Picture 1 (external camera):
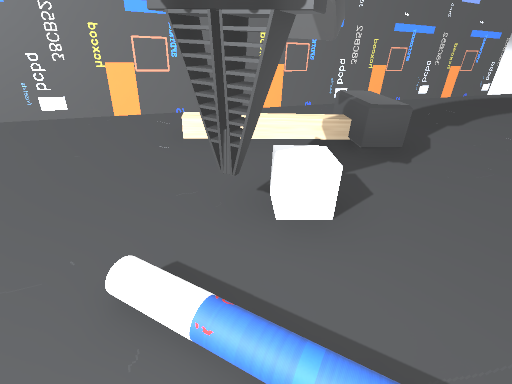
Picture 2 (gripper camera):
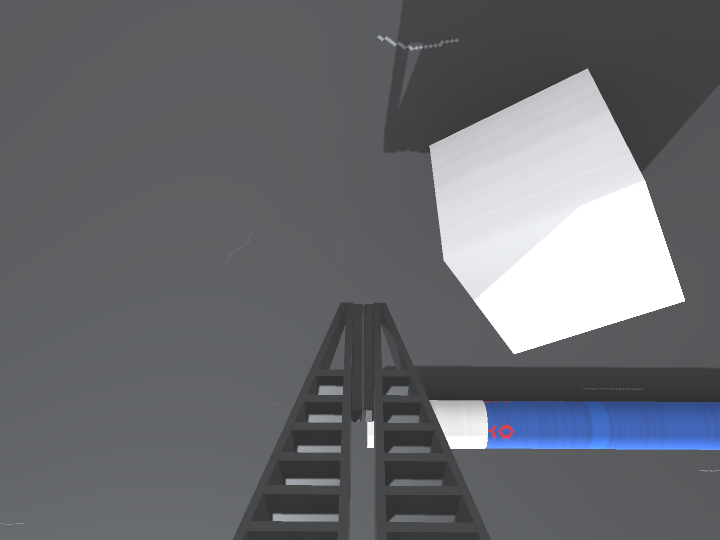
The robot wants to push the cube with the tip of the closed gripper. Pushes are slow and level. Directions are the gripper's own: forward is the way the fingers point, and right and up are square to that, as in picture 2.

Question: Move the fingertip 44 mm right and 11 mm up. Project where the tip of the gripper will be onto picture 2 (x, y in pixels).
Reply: (568, 279)

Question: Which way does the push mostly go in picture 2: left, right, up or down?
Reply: right

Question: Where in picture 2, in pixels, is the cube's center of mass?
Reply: (549, 218)

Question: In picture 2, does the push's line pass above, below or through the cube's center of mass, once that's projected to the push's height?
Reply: Below it

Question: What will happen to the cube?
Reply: It slides, and turns counterclockwise by about 45° (seen from above).

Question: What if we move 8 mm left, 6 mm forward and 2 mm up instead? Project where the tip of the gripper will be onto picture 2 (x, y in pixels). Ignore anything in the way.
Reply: (330, 283)
